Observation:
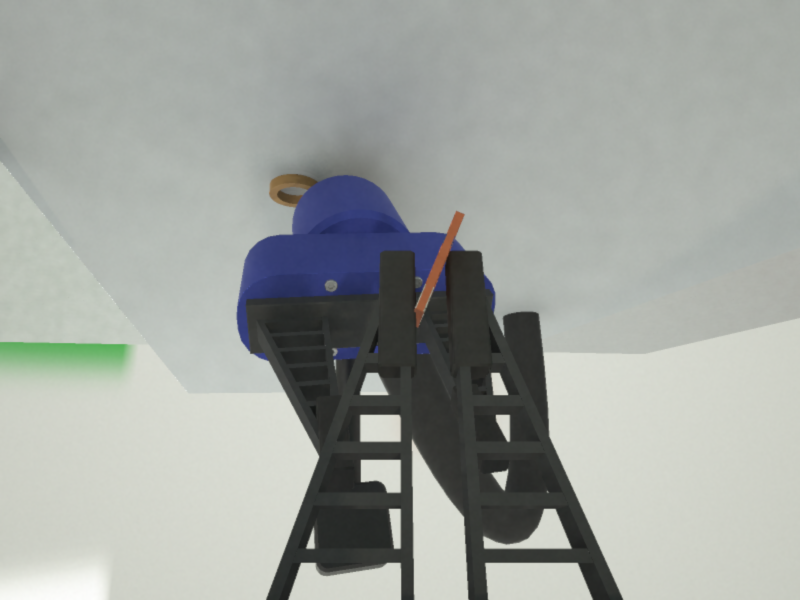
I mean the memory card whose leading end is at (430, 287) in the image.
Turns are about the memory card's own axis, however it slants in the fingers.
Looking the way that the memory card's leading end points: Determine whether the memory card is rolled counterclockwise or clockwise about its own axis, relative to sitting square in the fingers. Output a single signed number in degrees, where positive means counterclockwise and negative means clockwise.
-23.0

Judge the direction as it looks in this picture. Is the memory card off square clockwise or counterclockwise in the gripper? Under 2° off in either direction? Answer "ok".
clockwise

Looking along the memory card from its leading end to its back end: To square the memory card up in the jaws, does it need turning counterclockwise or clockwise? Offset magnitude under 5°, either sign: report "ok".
clockwise

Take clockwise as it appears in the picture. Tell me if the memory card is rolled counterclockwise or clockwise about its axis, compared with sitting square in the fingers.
clockwise
